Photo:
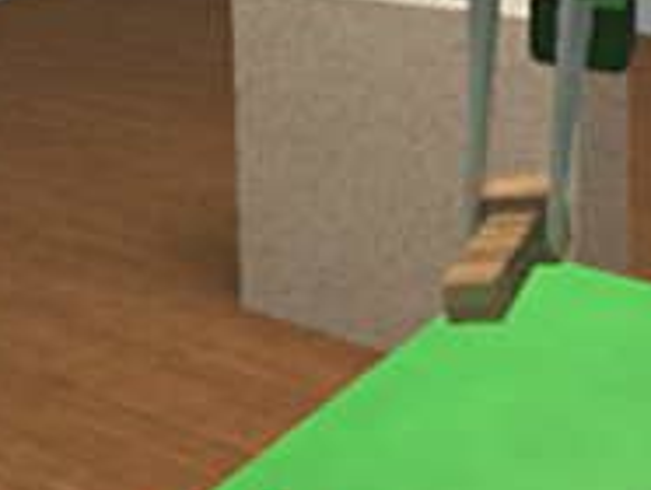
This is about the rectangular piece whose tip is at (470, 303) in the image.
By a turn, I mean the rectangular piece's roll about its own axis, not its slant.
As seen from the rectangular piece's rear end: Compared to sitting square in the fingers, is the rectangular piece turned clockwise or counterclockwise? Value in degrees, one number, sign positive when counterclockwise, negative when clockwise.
-10.6
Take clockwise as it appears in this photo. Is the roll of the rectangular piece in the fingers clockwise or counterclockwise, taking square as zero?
counterclockwise
